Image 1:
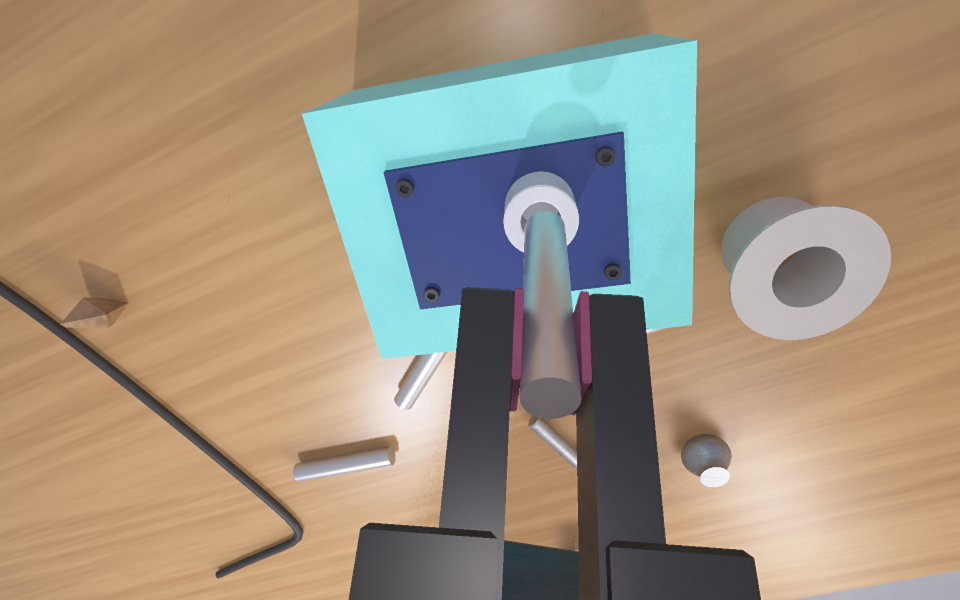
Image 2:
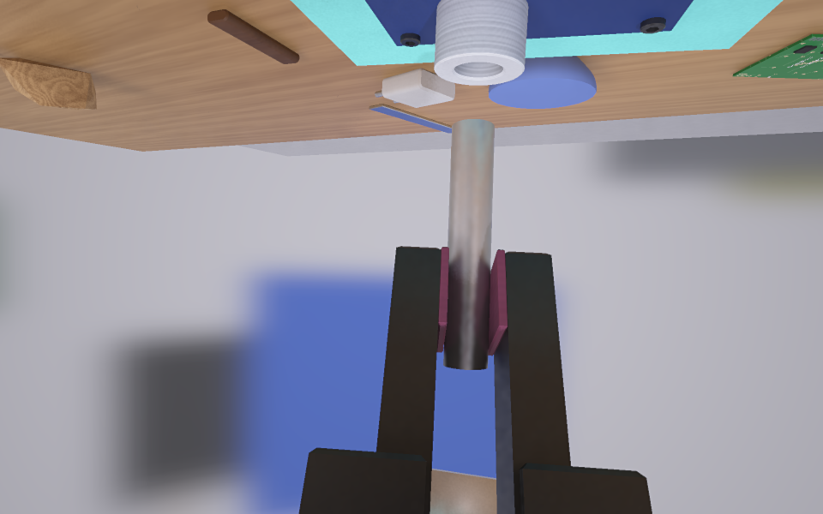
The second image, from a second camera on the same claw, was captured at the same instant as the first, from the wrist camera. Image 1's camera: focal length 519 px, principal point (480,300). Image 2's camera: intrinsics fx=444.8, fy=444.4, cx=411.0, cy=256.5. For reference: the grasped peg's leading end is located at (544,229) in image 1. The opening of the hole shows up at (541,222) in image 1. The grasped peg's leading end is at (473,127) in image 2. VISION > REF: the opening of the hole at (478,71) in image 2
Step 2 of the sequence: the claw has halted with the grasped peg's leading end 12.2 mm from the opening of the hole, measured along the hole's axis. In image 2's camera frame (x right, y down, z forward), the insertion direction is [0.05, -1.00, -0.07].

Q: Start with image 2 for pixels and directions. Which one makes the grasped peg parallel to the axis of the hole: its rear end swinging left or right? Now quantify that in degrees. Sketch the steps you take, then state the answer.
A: Tip at (473,127)
50 mm back along its center line: (466,335)
If it were straight, that would be at (461,329)
The difference has a component of 4.6 px right
At about 4.16 px/mm, that's 4.6 / 4.16 = 1.1 mm
Its rear end leans asin(1.1 / 50) = 1° that way, so its tip points left
Final answer: left, 1°

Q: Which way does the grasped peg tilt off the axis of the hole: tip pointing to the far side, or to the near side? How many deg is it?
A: far side, 8°

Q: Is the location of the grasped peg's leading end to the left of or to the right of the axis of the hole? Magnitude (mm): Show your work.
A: Tip at (473,127), hole at (478,71)
Gap along the axis ≈ 12.2 mm
Pushed straight in, it lands at (475,75)
Its miss has a component of 2.3 px left
Scale that way ≈ 4.24 px/mm
Offset = 2.3 / 4.24 = 0.5 mm
Final answer: left, 0.5 mm

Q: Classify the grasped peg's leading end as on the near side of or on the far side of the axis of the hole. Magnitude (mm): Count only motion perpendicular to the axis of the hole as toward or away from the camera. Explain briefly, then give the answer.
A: Image 2: tip at (473,127), hole at (478,71)
Image 1: tip at (544,229), hole at (541,222)
Let g be the gap along the axis, d the offset away from image 2's camera, and s the offset to the right in image 2
s ≈ -0.6 mm
In image 2 it looks 12.4 mm out along the axis: 0.95 g + 0.32 d = 12.4
In image 1 it looks 1.9 mm out along the axis: 0.35 g - 0.93 d - 0.09 s = 1.9
Solving: g = 12.2 mm, d = 2.6 mm
Final answer: far side, 2.6 mm

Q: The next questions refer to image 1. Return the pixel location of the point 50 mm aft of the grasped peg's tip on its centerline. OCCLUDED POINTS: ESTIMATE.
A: (549,368)

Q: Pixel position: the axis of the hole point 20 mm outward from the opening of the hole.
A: (543,251)

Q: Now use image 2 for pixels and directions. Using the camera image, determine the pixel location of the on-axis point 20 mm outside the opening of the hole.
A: (473,157)

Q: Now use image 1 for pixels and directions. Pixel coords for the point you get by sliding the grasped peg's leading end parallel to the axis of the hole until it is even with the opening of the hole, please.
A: (543,213)

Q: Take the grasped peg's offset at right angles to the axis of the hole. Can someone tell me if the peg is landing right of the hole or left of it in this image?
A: It's landing right of it.

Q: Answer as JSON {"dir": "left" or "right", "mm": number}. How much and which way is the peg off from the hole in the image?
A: {"dir": "right", "mm": 0.8}
